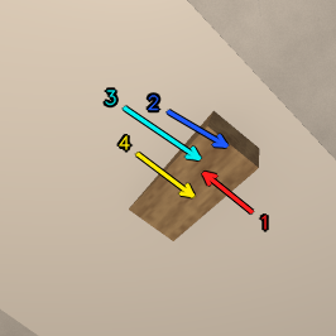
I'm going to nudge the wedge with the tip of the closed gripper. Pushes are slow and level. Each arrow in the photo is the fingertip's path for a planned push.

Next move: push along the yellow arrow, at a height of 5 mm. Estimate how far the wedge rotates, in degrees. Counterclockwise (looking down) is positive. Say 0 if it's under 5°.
43
